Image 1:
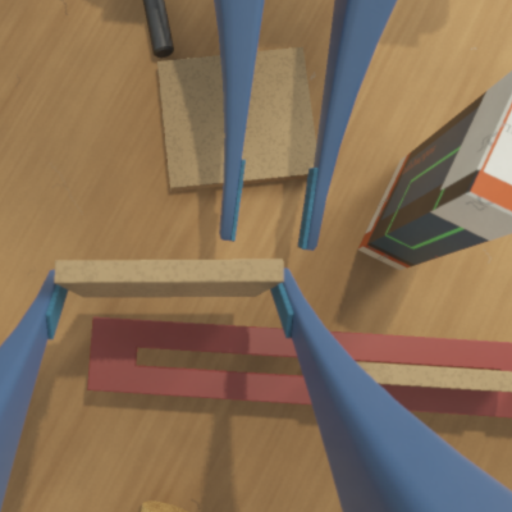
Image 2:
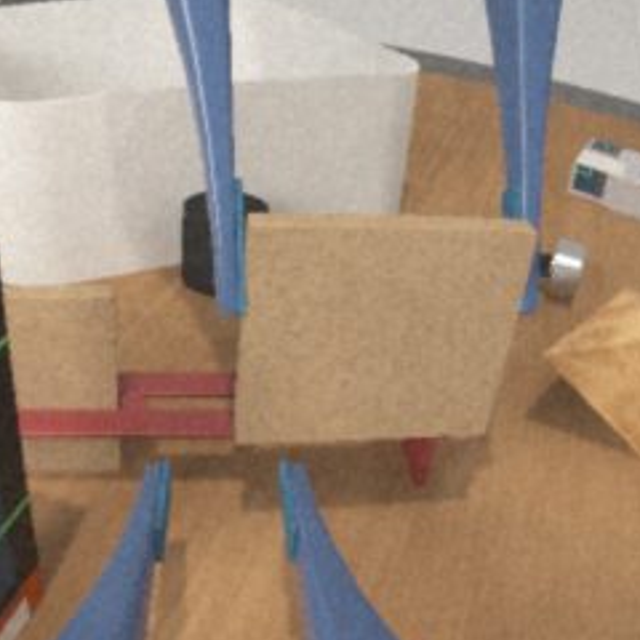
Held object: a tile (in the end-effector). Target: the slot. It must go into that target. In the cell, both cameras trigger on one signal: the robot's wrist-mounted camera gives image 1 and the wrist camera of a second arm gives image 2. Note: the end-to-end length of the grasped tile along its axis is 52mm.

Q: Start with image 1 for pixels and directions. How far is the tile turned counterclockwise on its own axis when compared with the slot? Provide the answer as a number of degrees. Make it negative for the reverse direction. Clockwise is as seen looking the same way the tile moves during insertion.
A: 4

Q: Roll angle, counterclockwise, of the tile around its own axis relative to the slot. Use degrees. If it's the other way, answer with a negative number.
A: 4

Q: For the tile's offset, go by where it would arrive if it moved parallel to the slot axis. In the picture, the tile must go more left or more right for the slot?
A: More right

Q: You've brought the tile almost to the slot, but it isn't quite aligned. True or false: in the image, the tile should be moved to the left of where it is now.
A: False

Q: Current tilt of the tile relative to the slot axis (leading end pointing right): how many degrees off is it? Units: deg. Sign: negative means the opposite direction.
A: 0

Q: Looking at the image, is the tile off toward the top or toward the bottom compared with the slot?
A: It's off toward the top of the image.

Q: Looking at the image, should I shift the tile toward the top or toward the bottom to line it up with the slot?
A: Shift it toward the bottom of the image.

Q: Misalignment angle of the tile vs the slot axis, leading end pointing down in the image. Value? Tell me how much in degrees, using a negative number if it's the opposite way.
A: 0

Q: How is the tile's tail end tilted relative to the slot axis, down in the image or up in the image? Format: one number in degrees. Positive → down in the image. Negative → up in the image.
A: 0
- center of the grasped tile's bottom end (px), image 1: (169, 288)
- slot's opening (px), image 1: (220, 361)
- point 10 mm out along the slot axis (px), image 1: (223, 362)
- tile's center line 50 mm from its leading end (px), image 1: (168, 271)
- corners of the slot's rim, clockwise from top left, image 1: (137, 347), (306, 358), (305, 376), (136, 365)
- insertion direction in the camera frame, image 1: [0.03, 0.14, 0.99]
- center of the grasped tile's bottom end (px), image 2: (362, 432)
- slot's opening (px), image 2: (265, 400)
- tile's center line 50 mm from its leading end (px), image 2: (398, 227)
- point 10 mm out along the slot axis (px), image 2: (268, 367)
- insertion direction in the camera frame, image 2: [-0.03, 0.76, 0.65]
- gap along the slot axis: 8.9 mm
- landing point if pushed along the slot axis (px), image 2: (356, 462)
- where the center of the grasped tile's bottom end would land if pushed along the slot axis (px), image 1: (169, 291)

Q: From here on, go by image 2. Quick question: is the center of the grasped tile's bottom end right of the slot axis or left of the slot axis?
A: right
